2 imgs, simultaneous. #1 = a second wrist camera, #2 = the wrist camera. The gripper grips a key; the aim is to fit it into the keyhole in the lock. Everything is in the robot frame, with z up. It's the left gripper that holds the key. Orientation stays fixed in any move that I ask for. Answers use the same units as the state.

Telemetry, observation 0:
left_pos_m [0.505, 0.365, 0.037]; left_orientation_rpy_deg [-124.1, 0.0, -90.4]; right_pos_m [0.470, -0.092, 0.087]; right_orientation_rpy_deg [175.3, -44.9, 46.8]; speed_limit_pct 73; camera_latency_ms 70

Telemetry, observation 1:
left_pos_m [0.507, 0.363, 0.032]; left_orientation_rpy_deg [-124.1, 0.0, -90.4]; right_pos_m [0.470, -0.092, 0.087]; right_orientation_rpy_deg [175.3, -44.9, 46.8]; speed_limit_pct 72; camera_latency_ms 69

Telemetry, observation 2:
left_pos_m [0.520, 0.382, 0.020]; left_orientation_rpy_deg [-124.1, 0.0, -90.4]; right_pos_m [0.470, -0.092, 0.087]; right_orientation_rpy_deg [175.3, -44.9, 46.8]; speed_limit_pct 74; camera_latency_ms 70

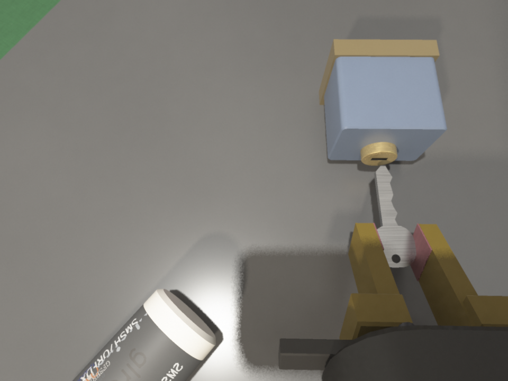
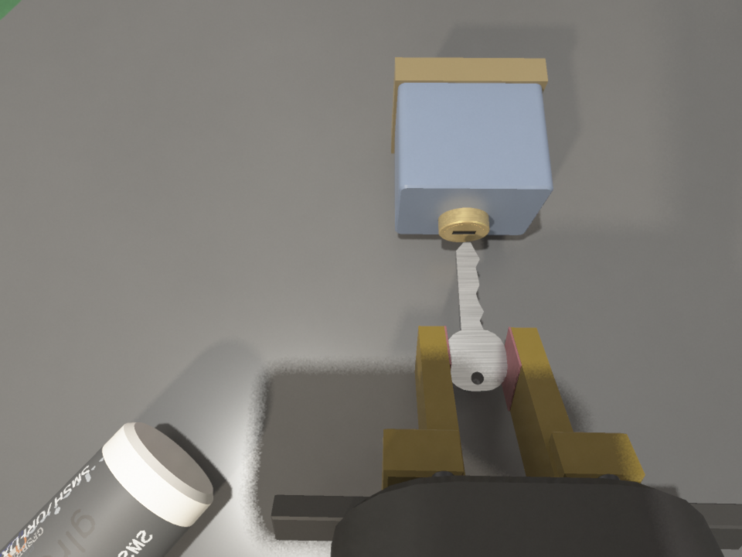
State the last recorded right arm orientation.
[175.3, -44.9, 46.8]
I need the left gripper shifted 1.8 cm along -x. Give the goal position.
[0.502, 0.382, 0.020]
